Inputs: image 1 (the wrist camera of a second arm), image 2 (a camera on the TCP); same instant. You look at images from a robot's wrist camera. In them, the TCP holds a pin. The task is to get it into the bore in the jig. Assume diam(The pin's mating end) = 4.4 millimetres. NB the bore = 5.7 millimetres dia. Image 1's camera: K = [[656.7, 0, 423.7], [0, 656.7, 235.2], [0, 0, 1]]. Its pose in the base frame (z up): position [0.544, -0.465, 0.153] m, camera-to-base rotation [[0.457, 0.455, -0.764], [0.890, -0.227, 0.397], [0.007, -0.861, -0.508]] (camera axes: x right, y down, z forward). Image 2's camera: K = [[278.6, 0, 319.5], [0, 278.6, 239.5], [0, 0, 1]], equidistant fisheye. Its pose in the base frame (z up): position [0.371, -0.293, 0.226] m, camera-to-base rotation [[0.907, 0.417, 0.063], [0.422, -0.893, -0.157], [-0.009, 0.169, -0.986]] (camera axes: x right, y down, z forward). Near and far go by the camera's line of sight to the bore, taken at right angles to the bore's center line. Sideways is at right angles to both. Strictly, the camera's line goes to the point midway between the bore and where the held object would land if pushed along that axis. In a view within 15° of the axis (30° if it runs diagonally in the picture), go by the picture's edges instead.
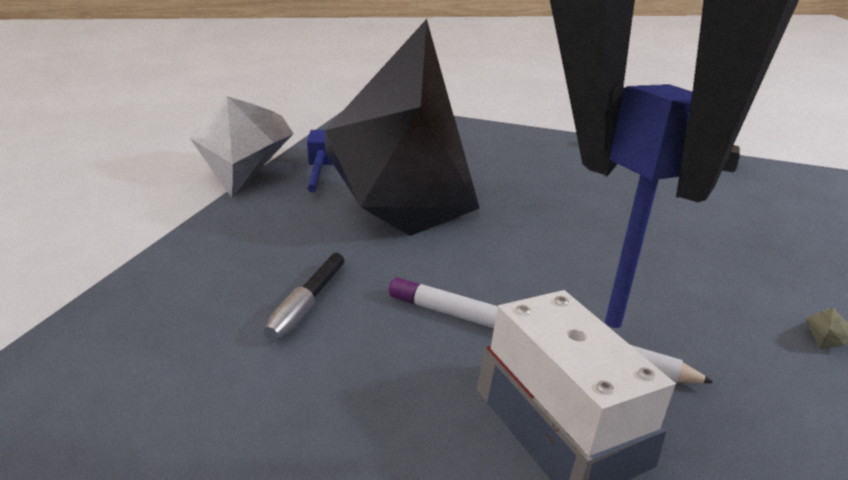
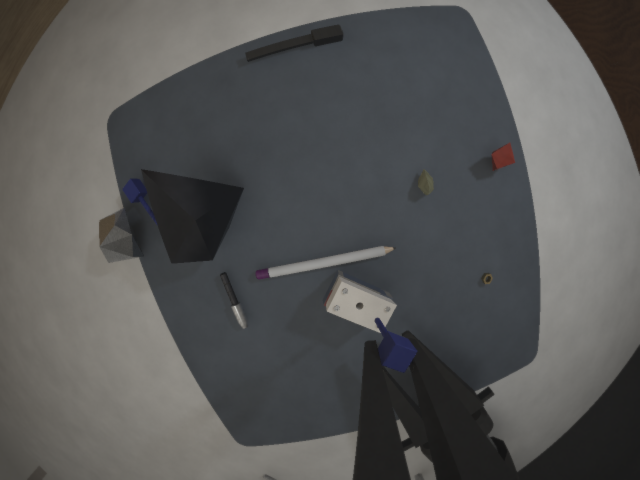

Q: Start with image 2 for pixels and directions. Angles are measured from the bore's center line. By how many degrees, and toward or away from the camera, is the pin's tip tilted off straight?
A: 2 degrees, away from the camera.
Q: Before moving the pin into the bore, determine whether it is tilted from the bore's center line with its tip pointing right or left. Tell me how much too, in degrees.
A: 1 degree right
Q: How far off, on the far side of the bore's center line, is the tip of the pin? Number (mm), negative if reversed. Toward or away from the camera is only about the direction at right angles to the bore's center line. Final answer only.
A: 11.6
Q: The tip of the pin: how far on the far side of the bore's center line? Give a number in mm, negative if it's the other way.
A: 11.6
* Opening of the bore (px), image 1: (577, 335)
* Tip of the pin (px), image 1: (613, 323)
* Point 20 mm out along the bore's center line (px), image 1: (591, 276)
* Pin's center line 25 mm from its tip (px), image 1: (634, 238)
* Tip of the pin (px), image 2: (377, 320)
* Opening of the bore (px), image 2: (359, 306)
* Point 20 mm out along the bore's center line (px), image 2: (364, 315)
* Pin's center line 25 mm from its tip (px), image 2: (384, 333)
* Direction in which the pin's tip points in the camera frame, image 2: [0.00, -0.06, 1.00]
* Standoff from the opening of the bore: 13.5 mm
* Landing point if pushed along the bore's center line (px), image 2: (373, 314)
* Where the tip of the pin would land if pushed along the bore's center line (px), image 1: (602, 363)
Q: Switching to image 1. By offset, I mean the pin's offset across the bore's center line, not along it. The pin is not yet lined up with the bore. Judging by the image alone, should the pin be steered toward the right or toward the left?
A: Toward the left
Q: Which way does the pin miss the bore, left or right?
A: right
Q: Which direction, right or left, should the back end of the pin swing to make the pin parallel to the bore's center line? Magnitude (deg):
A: 1 degree right
